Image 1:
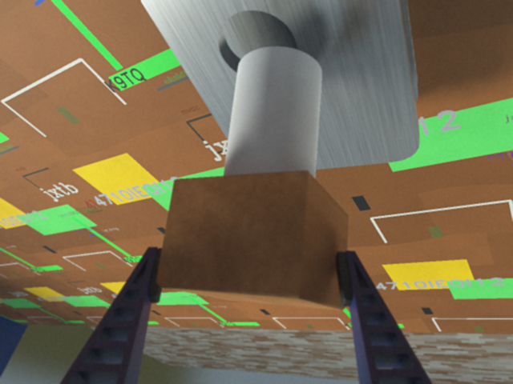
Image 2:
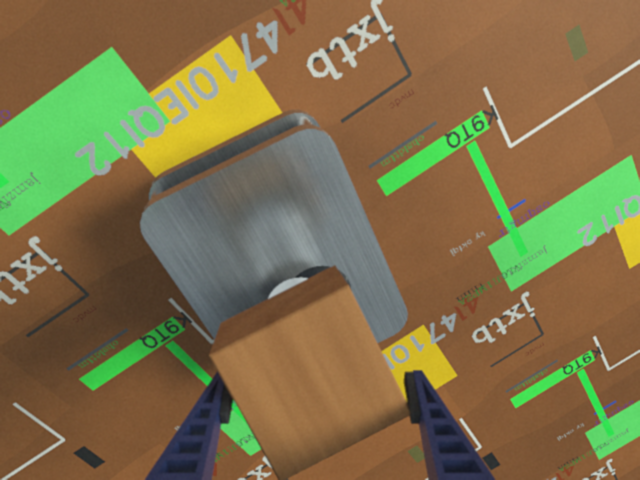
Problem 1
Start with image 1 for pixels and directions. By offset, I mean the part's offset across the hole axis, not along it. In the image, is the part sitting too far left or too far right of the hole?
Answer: Right

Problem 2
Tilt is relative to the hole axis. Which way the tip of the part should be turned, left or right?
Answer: It should be turned to the right.

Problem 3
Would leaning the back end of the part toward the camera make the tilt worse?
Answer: No

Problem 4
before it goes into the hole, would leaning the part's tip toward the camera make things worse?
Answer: yes

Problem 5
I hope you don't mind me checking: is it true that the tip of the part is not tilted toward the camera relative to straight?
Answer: No
